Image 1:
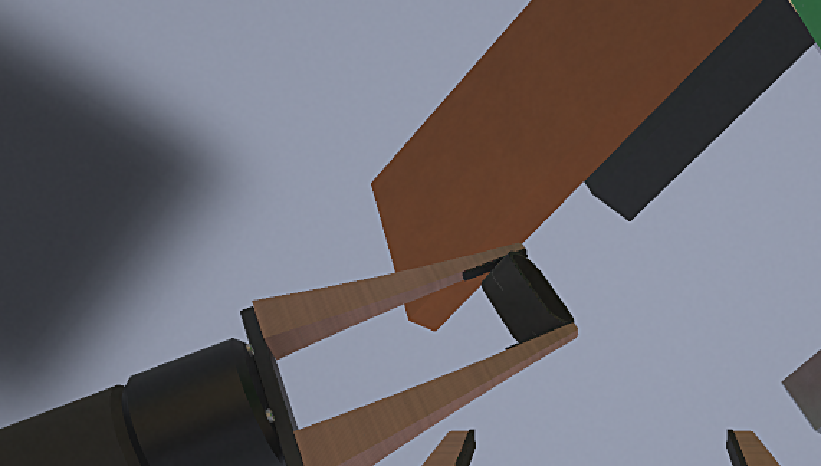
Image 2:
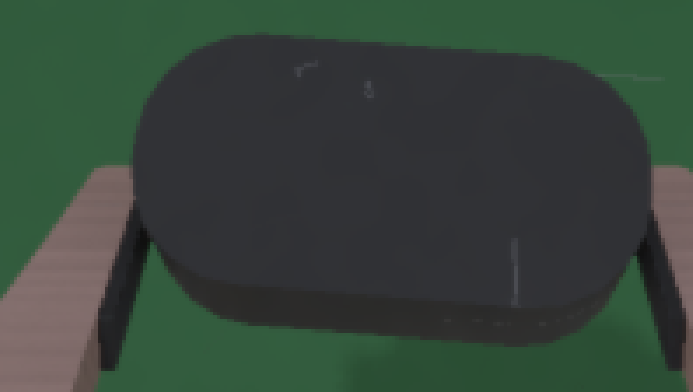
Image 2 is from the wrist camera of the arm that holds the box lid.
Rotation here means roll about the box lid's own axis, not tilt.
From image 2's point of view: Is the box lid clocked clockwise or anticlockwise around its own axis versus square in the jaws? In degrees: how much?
Clockwise, 5°

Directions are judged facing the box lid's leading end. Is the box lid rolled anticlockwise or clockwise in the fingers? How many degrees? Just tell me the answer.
Anticlockwise, 5°

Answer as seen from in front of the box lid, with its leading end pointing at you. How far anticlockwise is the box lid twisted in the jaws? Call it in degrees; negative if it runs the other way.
+5

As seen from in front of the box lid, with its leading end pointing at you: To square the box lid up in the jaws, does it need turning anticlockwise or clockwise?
Clockwise
